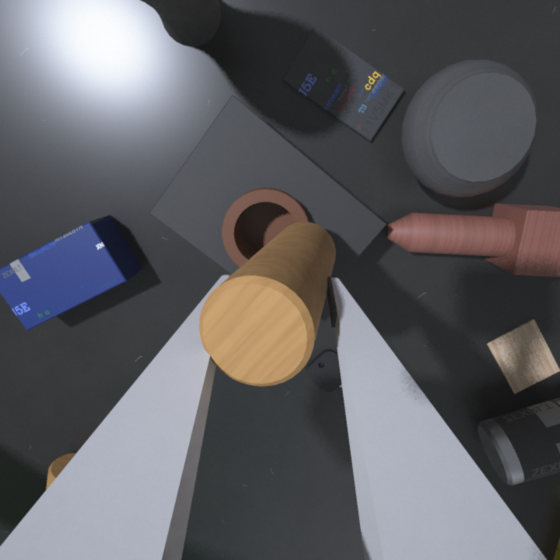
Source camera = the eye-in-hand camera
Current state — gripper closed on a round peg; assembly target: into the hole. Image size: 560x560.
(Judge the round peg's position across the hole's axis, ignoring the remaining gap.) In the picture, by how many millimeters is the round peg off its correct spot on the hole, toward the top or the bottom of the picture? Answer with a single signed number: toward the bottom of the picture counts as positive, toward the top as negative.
+6.8 mm

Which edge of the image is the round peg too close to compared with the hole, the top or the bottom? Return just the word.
bottom

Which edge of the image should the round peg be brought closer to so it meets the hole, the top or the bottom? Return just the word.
top

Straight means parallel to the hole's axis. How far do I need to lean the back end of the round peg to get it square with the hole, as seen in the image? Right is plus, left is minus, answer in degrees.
10°

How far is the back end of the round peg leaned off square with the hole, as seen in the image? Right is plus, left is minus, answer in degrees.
-10°

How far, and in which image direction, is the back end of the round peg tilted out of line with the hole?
10° to the left

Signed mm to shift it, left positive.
18.0 mm

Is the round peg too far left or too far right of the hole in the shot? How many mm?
Right, 18.0 mm
